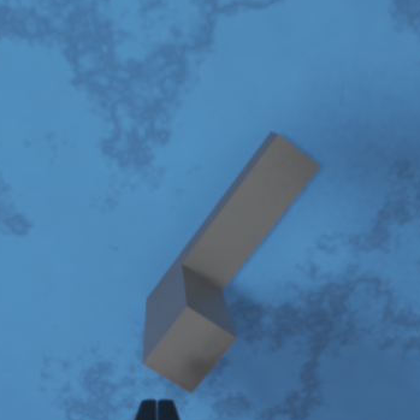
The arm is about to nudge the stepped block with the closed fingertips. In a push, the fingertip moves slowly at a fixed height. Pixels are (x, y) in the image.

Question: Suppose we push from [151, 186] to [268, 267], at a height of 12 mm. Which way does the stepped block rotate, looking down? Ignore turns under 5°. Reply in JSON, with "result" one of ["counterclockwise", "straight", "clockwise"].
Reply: {"result": "clockwise"}
